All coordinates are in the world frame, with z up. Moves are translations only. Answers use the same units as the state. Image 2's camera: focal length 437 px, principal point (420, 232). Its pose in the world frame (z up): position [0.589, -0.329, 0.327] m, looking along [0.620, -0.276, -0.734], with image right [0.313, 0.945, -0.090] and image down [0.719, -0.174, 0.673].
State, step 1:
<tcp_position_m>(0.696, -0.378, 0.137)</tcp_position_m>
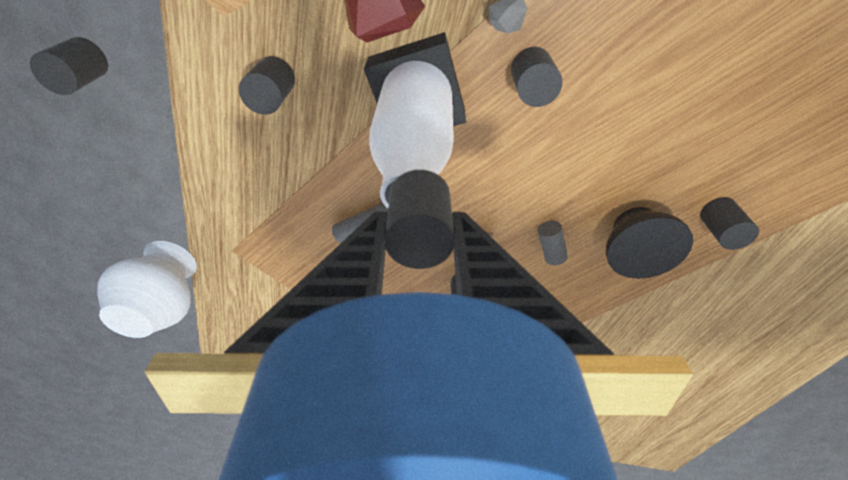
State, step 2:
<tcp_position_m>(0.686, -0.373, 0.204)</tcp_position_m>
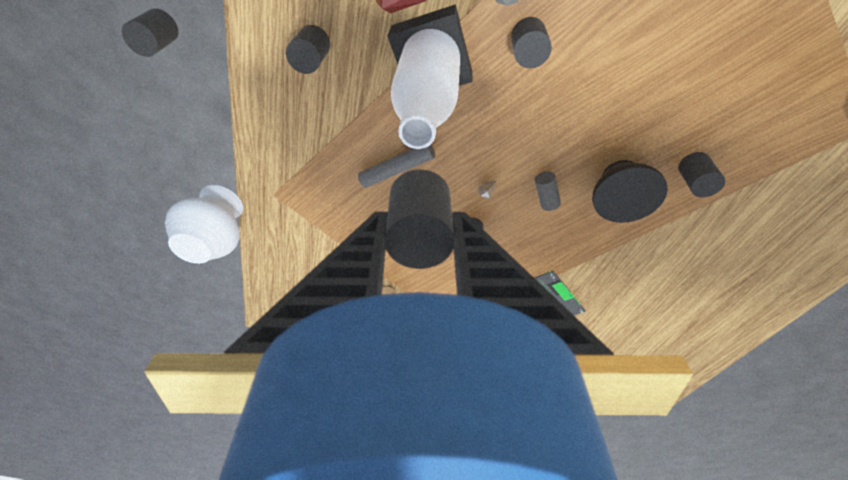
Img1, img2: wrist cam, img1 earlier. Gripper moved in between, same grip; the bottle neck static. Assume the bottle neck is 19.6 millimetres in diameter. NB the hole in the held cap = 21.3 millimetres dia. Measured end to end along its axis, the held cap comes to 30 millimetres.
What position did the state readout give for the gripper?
(0.686, -0.373, 0.204)
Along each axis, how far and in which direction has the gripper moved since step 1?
(-0.010, 0.005, 0.067)
